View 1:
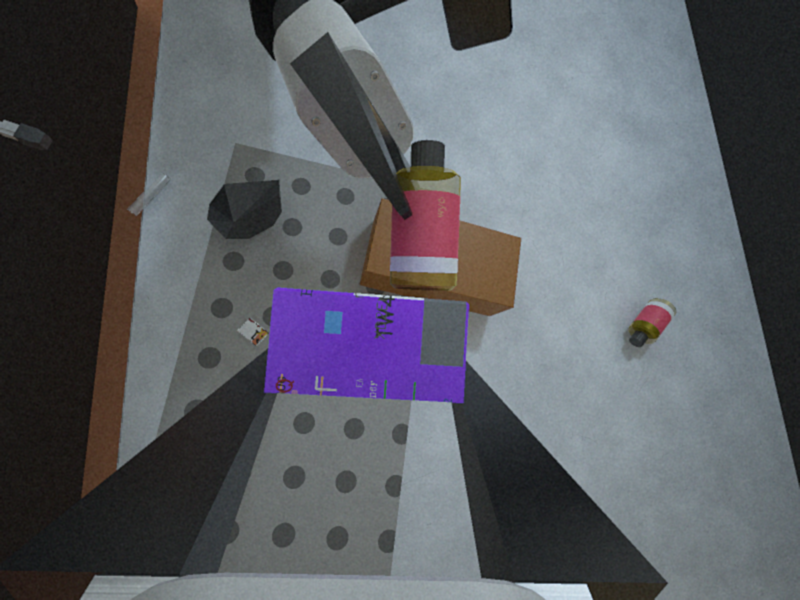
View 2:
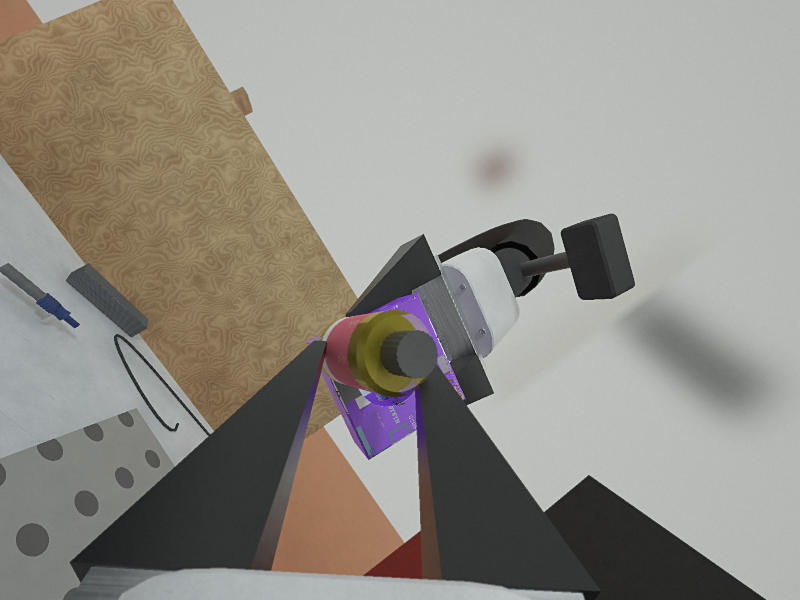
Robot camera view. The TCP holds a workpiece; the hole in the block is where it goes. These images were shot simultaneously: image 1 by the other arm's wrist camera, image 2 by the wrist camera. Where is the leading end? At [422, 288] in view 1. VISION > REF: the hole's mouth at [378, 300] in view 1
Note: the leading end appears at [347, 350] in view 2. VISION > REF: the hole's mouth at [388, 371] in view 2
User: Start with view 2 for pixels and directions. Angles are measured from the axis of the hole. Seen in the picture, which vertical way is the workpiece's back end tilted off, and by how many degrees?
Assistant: Up, 3°

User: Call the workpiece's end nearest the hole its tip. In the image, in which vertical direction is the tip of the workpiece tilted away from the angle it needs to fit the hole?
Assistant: Down

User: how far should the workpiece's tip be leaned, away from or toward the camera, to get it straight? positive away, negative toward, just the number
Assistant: +8°

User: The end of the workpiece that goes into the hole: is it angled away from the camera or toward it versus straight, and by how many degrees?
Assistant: Toward the camera, 8°

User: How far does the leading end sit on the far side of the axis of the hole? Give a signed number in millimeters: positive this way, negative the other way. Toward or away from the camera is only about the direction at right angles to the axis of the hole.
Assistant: -24.3

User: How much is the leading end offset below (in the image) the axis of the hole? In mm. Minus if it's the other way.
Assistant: -4.4

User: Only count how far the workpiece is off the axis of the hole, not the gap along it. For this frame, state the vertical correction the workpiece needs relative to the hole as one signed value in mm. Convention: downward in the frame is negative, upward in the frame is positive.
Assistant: -4.4 mm
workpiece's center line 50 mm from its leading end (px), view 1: [426, 174]
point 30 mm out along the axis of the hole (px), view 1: [384, 227]
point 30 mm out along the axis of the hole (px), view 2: [411, 378]
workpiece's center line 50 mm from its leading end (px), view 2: [399, 353]
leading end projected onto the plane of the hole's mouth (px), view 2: [344, 349]
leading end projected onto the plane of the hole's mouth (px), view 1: [421, 306]

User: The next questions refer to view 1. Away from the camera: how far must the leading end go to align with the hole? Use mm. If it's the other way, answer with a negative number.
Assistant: -16.6

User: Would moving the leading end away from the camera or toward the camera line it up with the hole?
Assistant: toward
